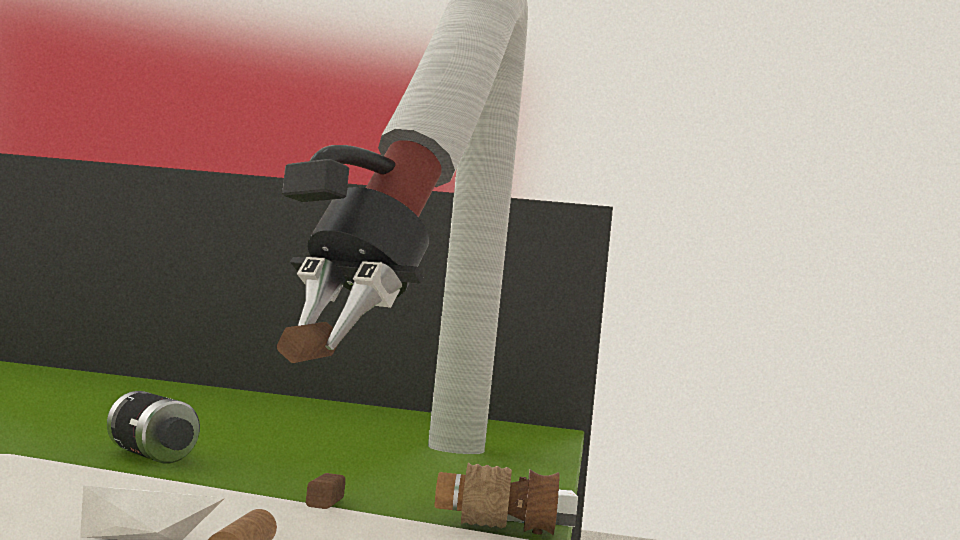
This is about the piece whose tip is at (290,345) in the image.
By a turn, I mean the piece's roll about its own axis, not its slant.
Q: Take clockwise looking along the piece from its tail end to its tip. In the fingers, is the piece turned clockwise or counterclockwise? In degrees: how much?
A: 29.9° counterclockwise
